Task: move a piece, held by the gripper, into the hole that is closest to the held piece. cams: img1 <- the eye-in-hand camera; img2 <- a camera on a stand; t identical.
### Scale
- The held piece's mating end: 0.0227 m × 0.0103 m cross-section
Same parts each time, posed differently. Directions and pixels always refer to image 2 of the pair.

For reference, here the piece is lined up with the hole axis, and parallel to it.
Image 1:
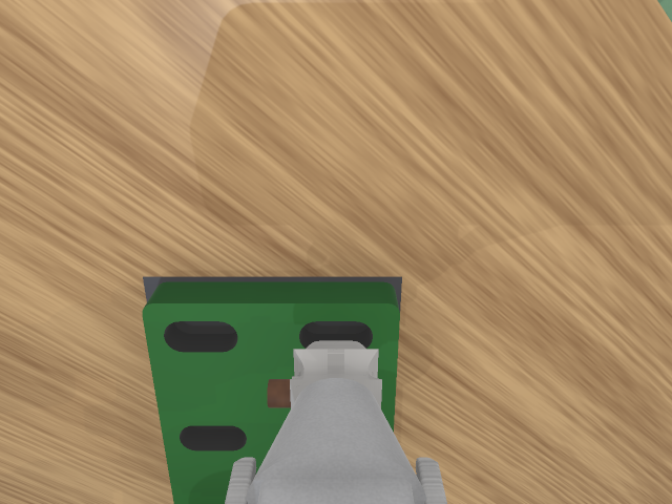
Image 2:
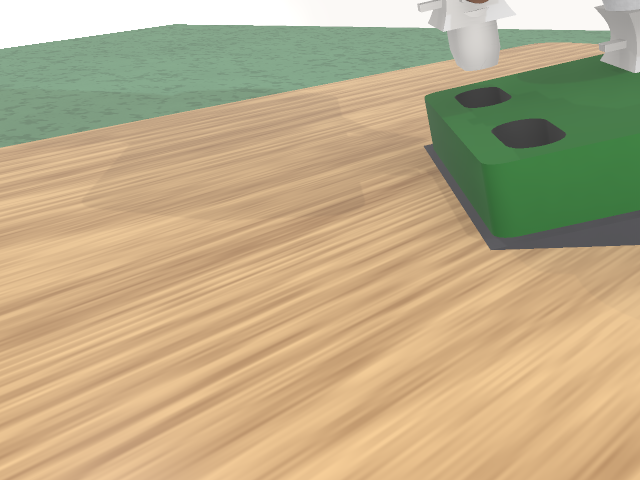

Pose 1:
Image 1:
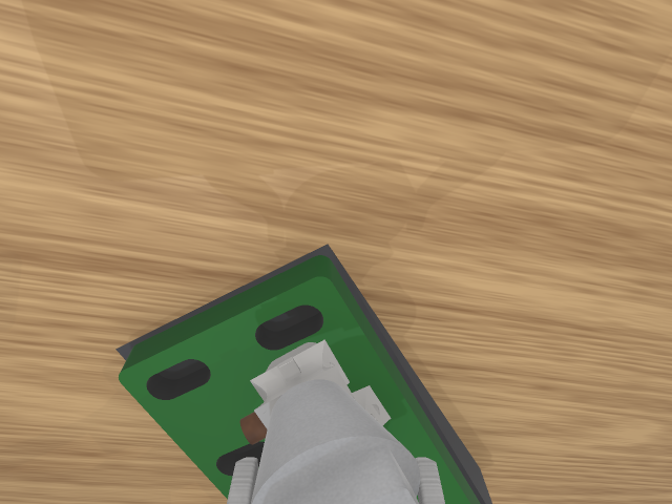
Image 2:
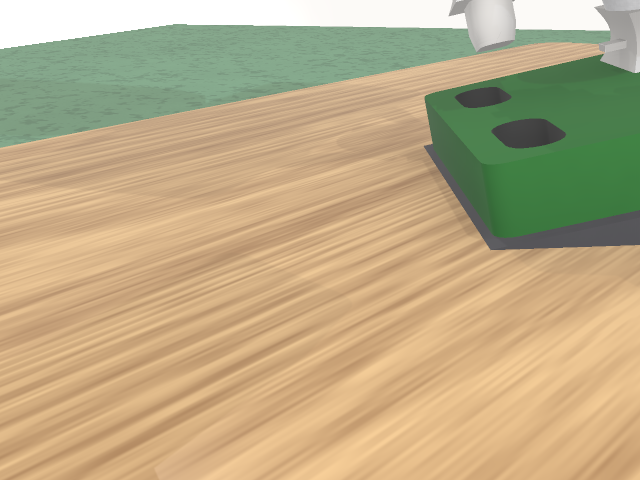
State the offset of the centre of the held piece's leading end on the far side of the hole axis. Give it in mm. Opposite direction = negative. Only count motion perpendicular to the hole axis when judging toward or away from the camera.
1
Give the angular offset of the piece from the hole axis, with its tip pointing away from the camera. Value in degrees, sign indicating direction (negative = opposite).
-13
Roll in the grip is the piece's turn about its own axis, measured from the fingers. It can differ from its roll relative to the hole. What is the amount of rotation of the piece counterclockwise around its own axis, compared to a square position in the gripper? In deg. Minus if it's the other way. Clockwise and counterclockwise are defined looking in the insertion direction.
26
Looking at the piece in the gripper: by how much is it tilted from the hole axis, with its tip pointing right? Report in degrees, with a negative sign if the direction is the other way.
2
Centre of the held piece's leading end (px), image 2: [495, 46]

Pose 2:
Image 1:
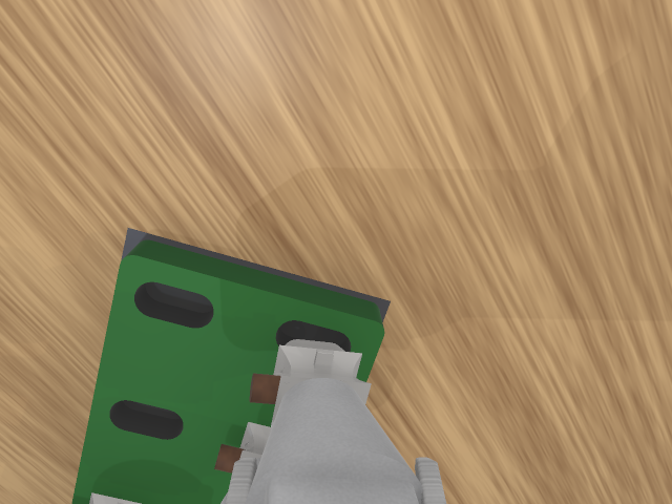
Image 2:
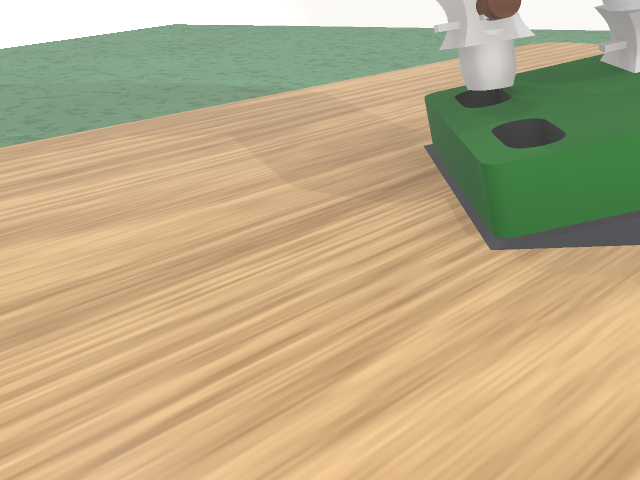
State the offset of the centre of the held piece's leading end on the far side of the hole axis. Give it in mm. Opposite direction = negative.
1
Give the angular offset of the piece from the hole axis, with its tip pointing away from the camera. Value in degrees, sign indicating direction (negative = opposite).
-8
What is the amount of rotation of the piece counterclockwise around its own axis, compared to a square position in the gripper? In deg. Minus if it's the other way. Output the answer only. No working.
-12
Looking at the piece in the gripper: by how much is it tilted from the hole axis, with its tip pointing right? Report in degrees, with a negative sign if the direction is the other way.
-2
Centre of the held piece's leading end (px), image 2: [489, 87]

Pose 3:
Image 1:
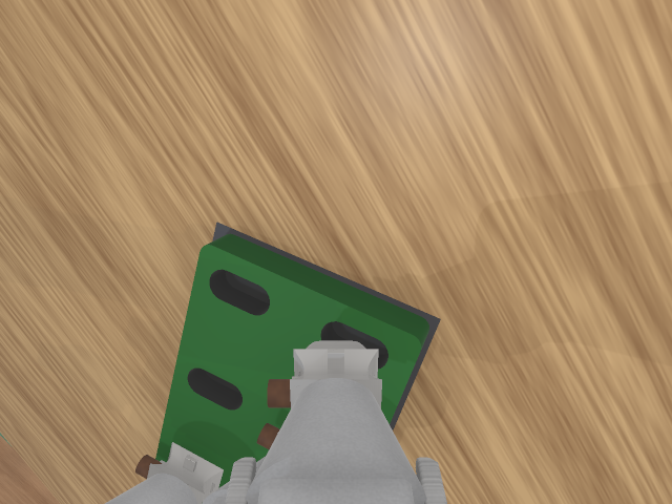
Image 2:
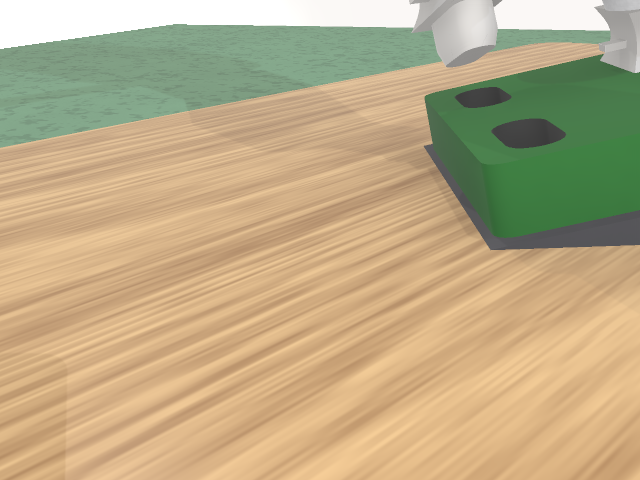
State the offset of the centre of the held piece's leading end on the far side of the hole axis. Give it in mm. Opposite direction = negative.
-3
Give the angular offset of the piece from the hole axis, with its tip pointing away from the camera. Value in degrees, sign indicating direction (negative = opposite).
-20
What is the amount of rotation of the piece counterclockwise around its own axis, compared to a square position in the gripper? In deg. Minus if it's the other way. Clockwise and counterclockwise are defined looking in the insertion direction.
0
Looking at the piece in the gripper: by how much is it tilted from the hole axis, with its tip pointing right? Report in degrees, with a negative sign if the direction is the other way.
3
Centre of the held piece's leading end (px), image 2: [469, 56]
